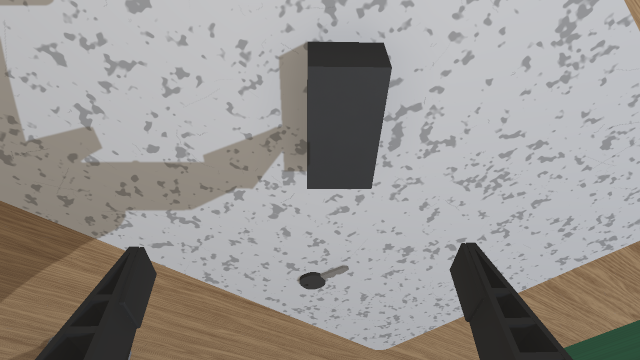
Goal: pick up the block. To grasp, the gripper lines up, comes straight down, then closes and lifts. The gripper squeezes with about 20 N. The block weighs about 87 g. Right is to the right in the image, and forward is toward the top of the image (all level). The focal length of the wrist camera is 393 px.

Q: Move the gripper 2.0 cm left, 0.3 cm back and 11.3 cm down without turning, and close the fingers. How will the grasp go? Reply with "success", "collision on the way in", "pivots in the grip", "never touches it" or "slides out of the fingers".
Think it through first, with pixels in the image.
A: Open fingertips: [173, 93] and [363, 94]
Their height above the table: 1.1 cm
Way in: a finger hits the block at [371, 98].
Answer: collision on the way in

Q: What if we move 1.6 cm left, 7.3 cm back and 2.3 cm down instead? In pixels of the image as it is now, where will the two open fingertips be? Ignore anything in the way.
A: [174, 305] and [379, 301]

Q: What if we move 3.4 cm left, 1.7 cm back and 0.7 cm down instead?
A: [81, 273] and [355, 269]
